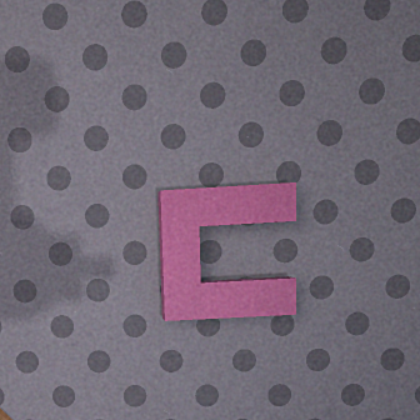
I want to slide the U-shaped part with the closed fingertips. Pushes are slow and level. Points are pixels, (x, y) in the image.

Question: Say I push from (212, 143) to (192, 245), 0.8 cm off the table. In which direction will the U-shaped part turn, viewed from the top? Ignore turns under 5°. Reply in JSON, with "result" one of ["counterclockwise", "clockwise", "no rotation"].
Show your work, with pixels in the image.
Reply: In the image, it goes mostly down.
The center of mass is at (218, 253).
The push's line passes left of the center of mass.
Pushing down, left of the center of mass, turns it counterclockwise.
Answer: {"result": "counterclockwise"}
